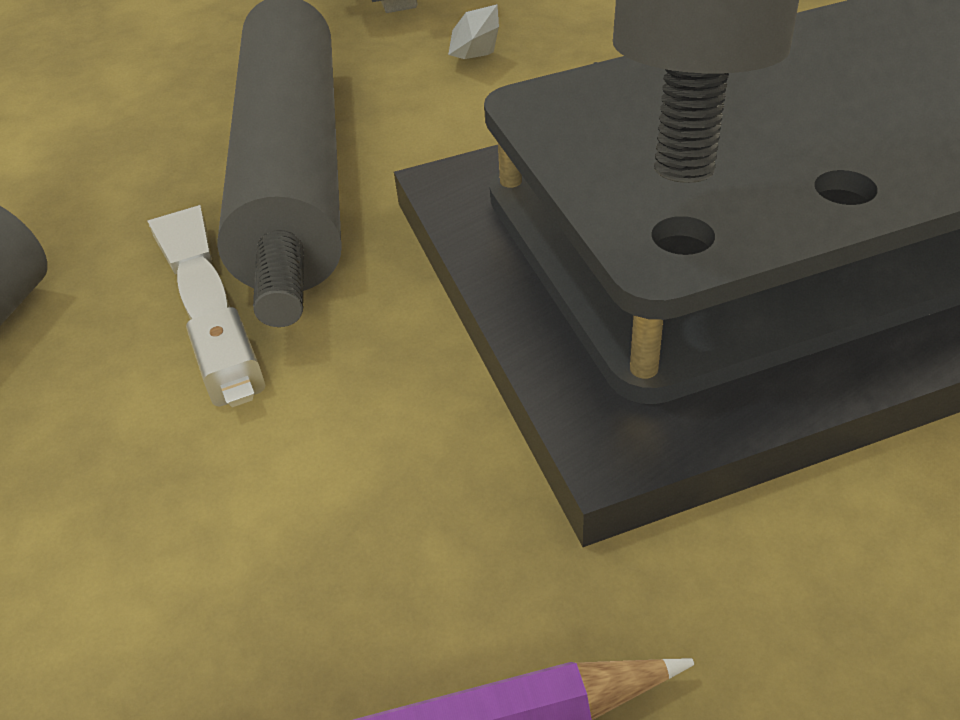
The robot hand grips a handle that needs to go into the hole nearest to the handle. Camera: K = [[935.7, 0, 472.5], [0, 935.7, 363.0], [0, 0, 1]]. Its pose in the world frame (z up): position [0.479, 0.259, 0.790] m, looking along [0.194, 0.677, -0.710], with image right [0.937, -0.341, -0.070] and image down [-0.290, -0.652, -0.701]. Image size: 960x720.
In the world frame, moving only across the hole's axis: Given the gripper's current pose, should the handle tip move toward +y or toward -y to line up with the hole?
-y
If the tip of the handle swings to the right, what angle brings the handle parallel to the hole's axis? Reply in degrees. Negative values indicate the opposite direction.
1
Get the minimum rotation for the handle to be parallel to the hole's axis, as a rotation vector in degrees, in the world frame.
[8, -6, 0]
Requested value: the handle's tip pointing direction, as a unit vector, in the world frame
[-0.11, -0.13, -0.99]
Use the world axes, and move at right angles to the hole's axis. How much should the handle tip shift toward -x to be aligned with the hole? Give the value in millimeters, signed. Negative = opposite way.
-0.3
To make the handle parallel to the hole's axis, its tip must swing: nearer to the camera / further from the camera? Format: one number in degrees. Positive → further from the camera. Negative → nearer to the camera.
10
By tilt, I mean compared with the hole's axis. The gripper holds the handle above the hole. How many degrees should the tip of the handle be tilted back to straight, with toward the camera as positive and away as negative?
-10°
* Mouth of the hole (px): (683, 235)
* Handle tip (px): (683, 170)
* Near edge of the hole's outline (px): (681, 254)
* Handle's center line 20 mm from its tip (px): (699, 47)
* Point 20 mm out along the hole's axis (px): (694, 132)
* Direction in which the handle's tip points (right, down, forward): [0.01, 0.81, 0.59]
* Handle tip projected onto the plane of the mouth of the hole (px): (677, 231)
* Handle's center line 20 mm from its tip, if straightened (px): (696, 56)
